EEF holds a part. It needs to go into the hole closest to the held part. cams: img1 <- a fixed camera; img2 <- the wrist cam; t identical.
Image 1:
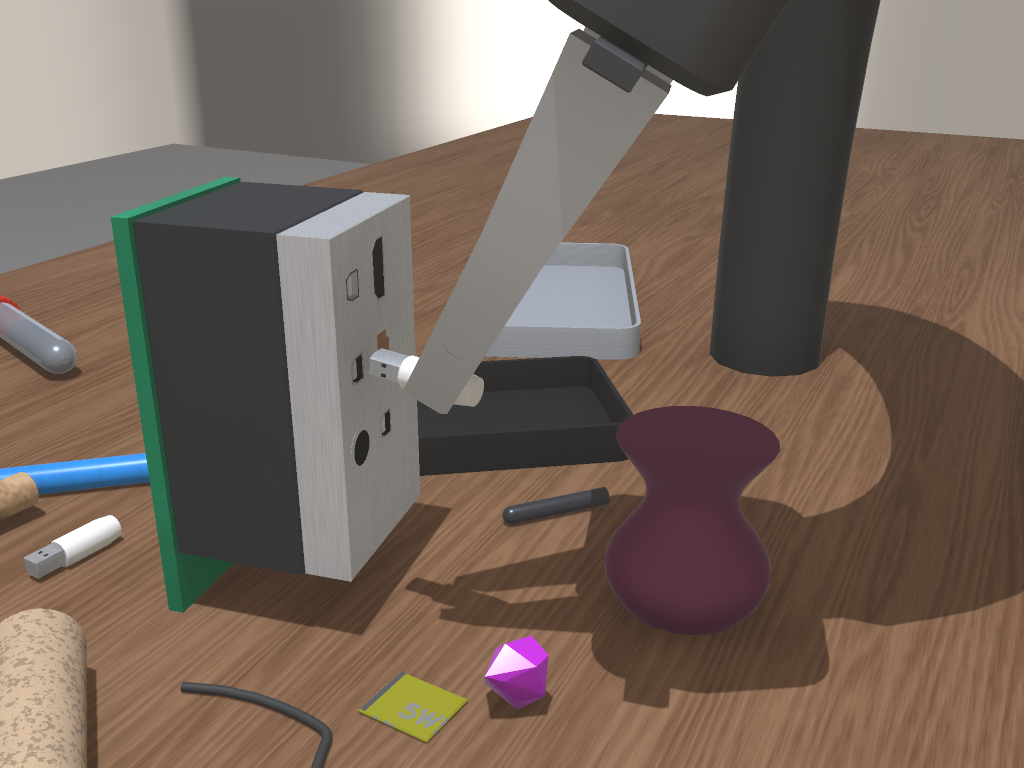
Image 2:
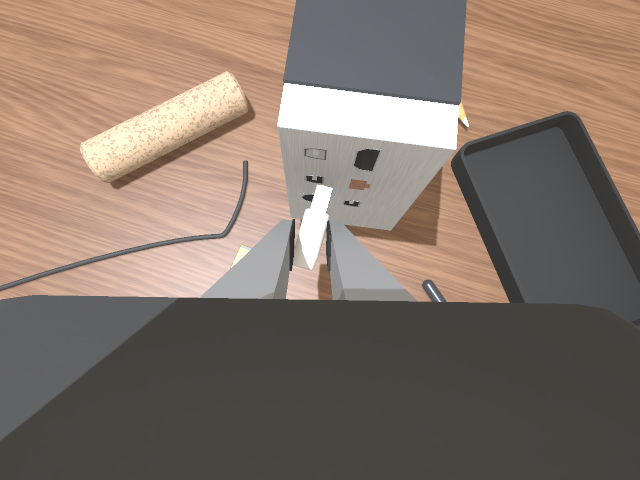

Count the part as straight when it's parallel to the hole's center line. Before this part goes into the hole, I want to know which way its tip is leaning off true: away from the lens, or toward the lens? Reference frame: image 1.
Away from the lens
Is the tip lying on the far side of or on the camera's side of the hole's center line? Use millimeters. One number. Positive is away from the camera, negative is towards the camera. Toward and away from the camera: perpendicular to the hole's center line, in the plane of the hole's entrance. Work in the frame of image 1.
5
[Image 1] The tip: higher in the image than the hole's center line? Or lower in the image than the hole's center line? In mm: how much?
higher, 3 mm
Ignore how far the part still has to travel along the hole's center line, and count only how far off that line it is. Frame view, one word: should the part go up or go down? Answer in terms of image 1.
down
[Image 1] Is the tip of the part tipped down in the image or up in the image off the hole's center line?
up
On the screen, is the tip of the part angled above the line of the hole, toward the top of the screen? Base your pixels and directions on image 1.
Yes
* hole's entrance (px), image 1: (357, 369)
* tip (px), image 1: (374, 362)
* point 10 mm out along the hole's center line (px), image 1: (385, 373)
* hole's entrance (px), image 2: (314, 179)
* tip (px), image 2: (324, 187)
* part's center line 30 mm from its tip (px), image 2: (307, 250)
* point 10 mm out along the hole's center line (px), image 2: (311, 199)
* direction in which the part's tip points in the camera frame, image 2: [0.27, -0.96, 0.12]
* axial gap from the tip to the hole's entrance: 4 mm
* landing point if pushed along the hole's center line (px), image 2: (325, 180)
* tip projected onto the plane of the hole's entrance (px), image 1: (364, 361)
